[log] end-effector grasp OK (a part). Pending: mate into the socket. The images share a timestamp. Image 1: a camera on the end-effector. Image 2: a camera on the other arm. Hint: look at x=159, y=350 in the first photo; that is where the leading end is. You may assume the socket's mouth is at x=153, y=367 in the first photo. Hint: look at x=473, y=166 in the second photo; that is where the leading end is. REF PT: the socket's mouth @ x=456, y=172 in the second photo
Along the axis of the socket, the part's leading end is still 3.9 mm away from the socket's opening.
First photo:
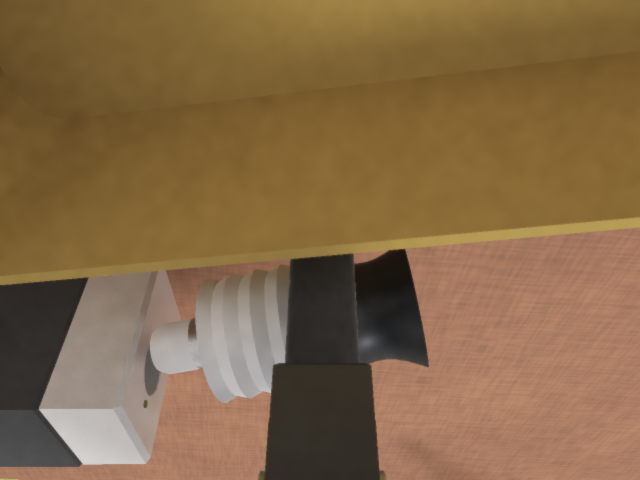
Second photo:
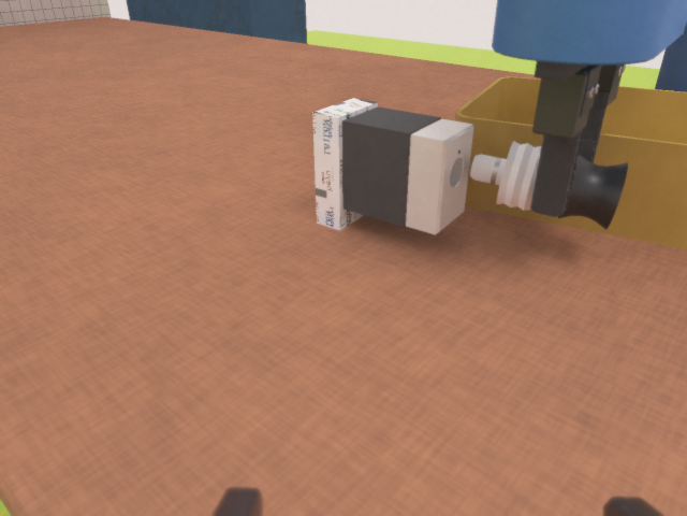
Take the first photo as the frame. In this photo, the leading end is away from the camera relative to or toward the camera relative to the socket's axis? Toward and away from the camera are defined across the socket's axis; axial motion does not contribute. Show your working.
The first photo: leading end at x=159, y=350, socket at x=153, y=367
The second photo: leading end at x=473, y=166, socket at x=456, y=172
Let g be the gap along the axis, d the offset away from the first photo's camera, and s the offset downward in the first photo
s ≈ -4.5 mm
In the first photo it looks 1.1 mm out along the axis: 0.96 g + 0.29 d = 1.1
In the second photo it looks -4.7 mm across the axis (down is positive): 0.8 d - 0.6 s = -4.7
Solving: g = 3.9 mm, d = -9.2 mm
Answer: toward
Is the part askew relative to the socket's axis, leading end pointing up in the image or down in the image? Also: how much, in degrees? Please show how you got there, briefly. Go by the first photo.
Leading end at x=159, y=350
50 mm back along its center line: x=350, y=314
If it were straight, that would be at x=354, y=349
The difference has a component of 34.0 px up in the image
At about 4.04 px/mm, that's 34.0 / 4.04 = 8.4 mm
Its rear end leans asin(8.4 / 50) = 10° that way, so its leading end points down in the image
Answer: down, 10°
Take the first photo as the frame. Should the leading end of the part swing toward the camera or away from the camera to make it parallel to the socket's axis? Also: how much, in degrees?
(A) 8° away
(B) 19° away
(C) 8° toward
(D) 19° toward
C
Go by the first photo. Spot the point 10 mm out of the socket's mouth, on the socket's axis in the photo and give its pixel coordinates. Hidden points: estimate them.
x=190, y=367
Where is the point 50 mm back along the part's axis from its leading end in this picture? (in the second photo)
x=579, y=188
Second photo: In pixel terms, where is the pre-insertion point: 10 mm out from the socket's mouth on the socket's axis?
x=476, y=176
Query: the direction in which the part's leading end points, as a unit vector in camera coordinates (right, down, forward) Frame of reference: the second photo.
[-0.91, -0.26, 0.32]
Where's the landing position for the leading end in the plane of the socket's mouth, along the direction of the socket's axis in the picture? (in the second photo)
x=465, y=164
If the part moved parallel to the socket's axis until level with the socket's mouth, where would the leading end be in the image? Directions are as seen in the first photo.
x=143, y=350
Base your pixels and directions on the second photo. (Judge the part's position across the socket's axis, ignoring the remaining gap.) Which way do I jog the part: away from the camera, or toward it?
toward
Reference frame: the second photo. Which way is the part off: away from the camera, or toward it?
away
